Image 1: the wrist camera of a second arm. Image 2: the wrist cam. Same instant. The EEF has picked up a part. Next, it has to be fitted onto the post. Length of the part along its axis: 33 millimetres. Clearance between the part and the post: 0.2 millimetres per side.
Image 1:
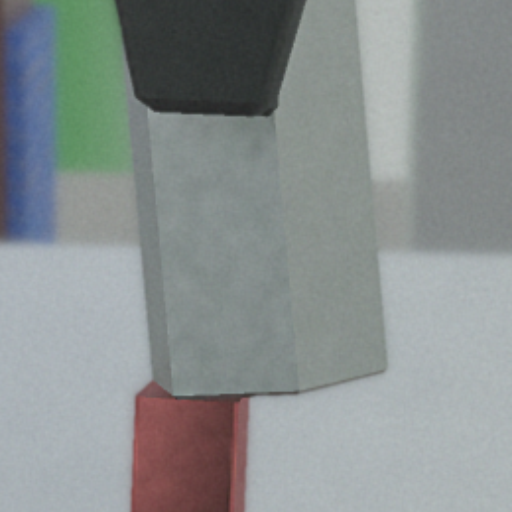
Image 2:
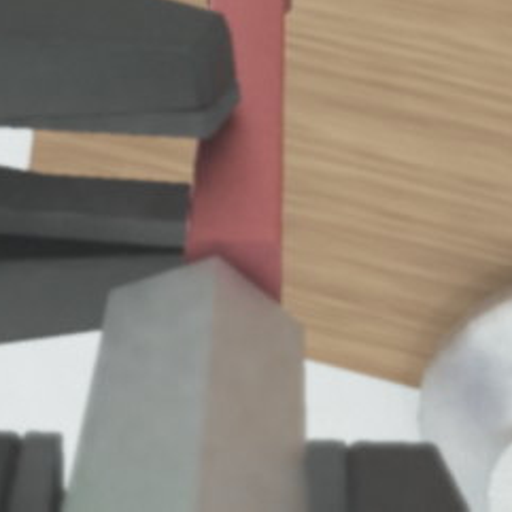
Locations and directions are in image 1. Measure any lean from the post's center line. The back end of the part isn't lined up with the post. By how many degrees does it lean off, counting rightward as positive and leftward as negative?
-8°
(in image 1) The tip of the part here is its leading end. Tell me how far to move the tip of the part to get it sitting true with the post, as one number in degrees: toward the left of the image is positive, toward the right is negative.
8°
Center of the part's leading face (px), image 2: (197,357)
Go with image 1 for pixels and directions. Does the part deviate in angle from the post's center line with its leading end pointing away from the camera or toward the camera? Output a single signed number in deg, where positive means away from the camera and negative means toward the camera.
-1
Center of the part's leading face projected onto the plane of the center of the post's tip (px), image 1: (267,402)
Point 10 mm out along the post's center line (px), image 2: (228,372)
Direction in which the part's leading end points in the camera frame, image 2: [0.04, -0.23, 0.97]
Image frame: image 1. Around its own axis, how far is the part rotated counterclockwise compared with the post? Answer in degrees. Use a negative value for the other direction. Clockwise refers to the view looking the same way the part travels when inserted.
21
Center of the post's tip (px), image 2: (233,283)
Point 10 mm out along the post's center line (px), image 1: (200,227)
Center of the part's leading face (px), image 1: (268,378)
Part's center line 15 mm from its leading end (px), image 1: (245,127)
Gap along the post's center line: 1.4 mm
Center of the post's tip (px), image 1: (194,390)
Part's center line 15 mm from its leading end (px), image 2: (186,475)
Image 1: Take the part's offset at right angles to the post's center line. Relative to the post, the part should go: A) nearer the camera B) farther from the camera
B
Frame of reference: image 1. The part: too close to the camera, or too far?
Too close
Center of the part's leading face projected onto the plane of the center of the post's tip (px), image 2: (198,344)
